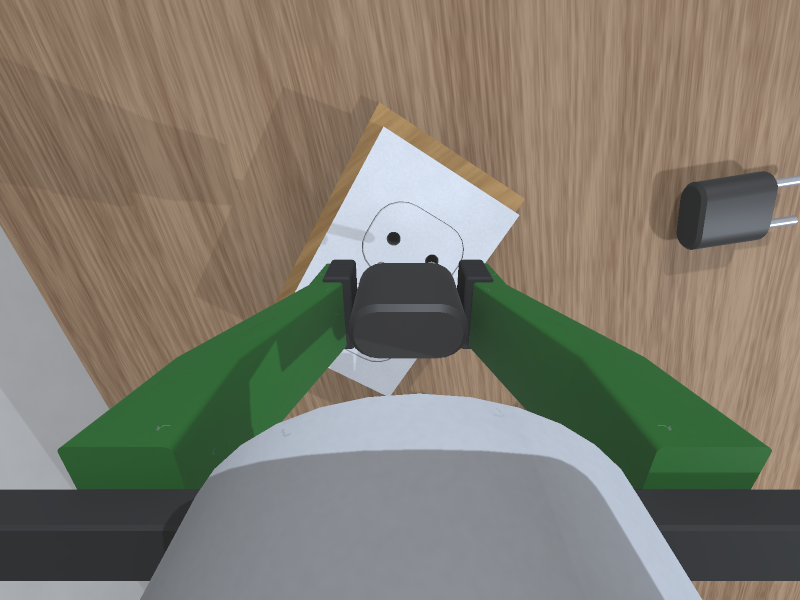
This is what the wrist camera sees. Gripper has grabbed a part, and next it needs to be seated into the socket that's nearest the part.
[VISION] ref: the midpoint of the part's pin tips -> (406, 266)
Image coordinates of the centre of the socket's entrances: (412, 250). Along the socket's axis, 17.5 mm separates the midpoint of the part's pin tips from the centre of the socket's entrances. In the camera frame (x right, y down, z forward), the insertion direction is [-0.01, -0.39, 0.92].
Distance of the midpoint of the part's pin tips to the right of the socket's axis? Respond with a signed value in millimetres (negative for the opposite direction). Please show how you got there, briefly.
Tip at (406, 266), socket at (412, 250)
Gap along the axis ≈ 17.5 mm
Pushed straight in, it lands at (405, 253)
Its miss has a component of 7.9 px left
Scale that way ≈ 2.36 px/mm
Offset = 7.9 / 2.36 = 3.3 mm
Final answer: -3.3

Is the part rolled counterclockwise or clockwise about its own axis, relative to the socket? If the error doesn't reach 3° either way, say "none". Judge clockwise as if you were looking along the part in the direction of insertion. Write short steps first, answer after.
Across its tip, its midline runs from (376, 266) to (436, 266)
Matched to the socket, that would run from (380, 251) to (431, 280)
So it's rolled about 31° counterclockwise
Final answer: Counterclockwise

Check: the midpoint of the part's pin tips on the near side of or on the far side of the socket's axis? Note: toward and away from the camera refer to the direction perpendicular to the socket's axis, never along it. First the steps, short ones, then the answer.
Tip at (406, 266), socket at (412, 250)
Gap along the axis ≈ 17.5 mm
Pushed straight in, it lands at (405, 253)
Its miss has a component of 2.8 px to the far side
Scale that way ≈ 2.28 px/mm
Offset = 2.8 / 2.28 = 1.2 mm
Final answer: Far side

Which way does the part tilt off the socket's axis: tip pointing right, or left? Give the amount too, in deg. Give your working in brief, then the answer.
Tip at (406, 266)
50 mm back along its center line: (408, 333)
If it were straight, that would be at (410, 326)
The difference has a component of 3.0 px left
At about 3.77 px/mm, that's 3.0 / 3.77 = 0.8 mm
Its tail end leans asin(0.8 / 50) = 1° that way, so its tip points right
Final answer: Right, 1°

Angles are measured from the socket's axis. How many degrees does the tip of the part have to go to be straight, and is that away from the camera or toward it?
2°, away from the camera

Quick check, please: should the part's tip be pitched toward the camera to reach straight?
No
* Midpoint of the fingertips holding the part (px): (407, 293)
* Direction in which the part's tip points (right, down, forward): [0.00, -0.43, 0.90]
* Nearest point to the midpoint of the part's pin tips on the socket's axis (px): (414, 262)
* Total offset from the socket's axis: 3.6 mm
